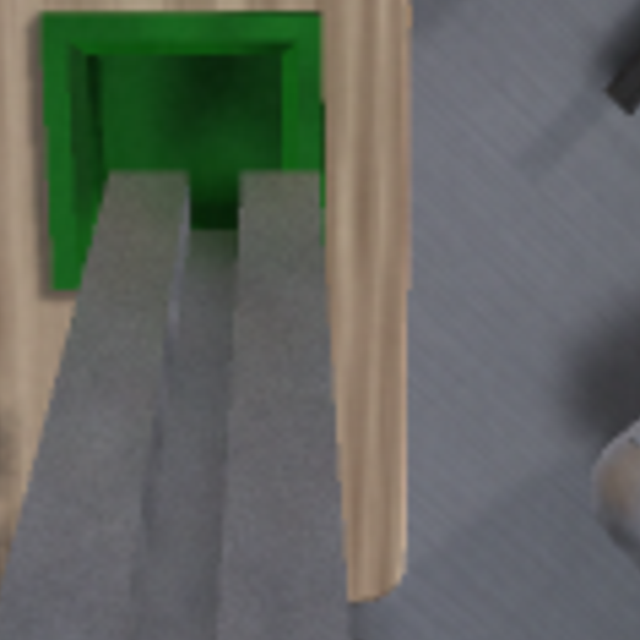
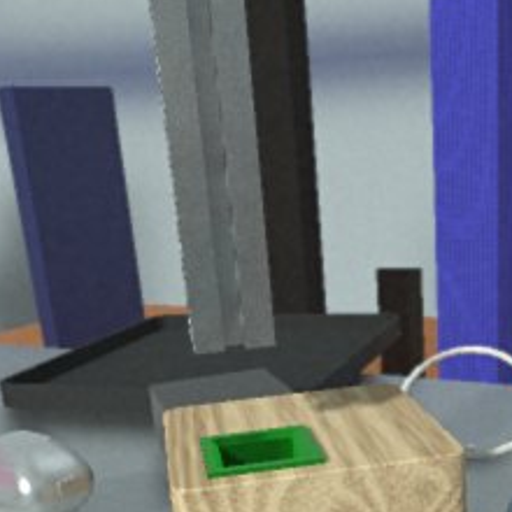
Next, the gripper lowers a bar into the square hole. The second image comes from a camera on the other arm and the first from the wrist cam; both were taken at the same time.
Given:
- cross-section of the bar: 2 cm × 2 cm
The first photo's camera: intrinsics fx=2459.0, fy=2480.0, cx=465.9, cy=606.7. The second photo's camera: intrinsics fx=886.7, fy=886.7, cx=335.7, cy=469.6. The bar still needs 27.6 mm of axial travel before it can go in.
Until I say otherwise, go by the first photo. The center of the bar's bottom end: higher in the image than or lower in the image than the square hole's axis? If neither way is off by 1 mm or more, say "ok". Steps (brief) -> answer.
Leading end at (217, 273), square hole at (185, 155)
Gap along the axis ≈ 27.6 mm
Pushed straight in, it lands at (222, 204)
Its miss has a component of 49.7 px down in the image
Scale that way ≈ 9.25 px/mm
Offset = 49.7 / 9.25 = 5.4 mm
Answer: Lower
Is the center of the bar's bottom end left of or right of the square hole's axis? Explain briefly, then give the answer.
Leading end at (217, 273), square hole at (185, 155)
Gap along the axis ≈ 27.6 mm
Pushed straight in, it lands at (222, 204)
Its miss has a component of 34.8 px right
Scale that way ≈ 9.33 px/mm
Offset = 34.8 / 9.33 = 3.7 mm
Answer: Right
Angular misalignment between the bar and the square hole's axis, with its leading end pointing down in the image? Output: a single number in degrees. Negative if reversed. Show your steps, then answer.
Leading end at (217, 273)
50 mm back along its center line: (203, 444)
If it were straight, that would be at (203, 444)
The difference has a component of 0.0 px down in the image
At about 12.04 px/mm, that's 0.0 / 12.04 = 0.0 mm
Its rear end leans asin(0.0 / 50) = 0° that way
Answer: 0
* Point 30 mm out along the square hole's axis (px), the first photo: (175, 226)
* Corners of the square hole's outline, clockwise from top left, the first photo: (85, 57), (280, 58), (282, 249), (92, 249)
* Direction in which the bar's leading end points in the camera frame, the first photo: [-0.07, -0.39, 0.92]
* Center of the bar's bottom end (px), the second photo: (231, 341)
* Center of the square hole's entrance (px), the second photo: (259, 447)
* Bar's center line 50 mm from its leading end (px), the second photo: (209, 134)
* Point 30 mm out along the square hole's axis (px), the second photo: (247, 334)
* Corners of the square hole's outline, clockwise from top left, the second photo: (217, 440), (291, 430), (304, 454), (223, 465)
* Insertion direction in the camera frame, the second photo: [0.07, 0.93, 0.35]
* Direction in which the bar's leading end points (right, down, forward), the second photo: [0.07, 0.93, 0.35]
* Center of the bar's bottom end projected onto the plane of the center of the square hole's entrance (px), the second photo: (242, 442)
